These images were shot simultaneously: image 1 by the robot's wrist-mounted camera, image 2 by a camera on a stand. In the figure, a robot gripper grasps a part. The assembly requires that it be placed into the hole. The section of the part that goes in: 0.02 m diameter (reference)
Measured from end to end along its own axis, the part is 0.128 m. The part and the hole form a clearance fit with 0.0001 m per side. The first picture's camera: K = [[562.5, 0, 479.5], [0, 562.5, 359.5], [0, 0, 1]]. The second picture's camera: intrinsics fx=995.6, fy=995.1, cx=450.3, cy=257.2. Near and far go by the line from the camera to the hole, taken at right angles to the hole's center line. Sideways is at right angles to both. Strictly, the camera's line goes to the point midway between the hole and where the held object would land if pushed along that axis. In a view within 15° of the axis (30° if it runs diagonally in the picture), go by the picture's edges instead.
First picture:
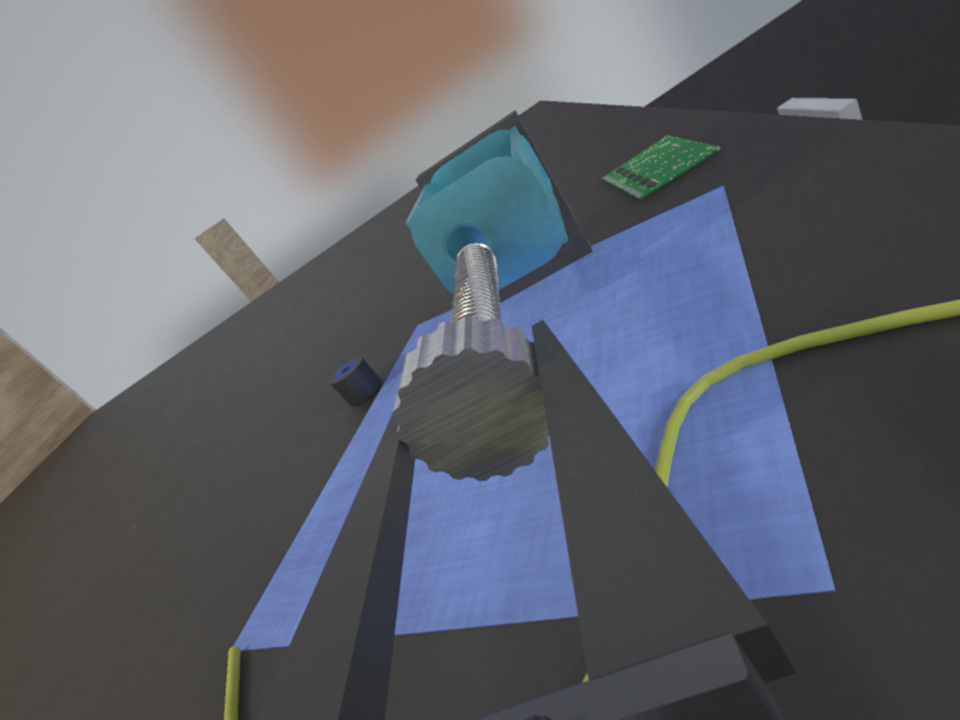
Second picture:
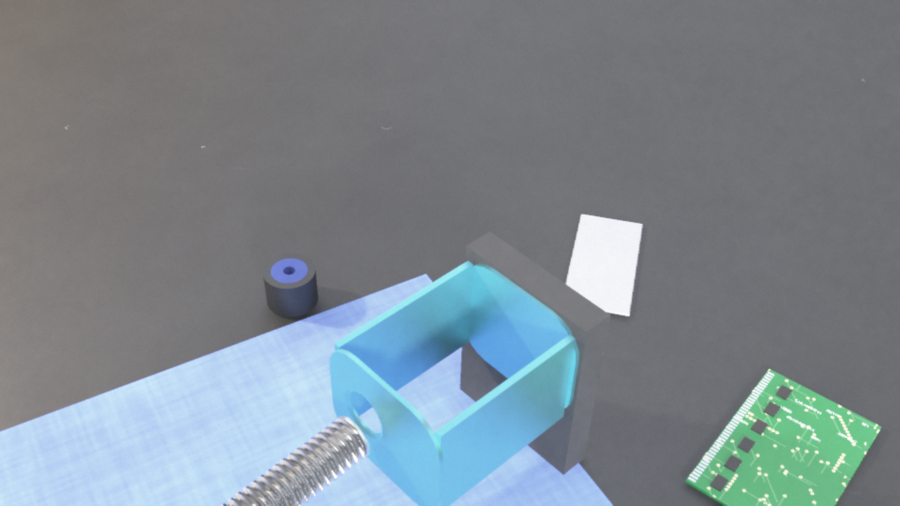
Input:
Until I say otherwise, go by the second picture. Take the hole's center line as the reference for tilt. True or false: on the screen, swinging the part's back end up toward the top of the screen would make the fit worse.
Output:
False
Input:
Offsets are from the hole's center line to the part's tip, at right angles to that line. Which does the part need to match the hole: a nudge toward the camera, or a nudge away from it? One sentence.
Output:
It needs a nudge toward the camera.
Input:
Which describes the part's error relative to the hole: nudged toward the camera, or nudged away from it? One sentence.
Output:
It's nudged away from the camera.
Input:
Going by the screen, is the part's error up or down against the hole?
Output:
The error is down on the screen.
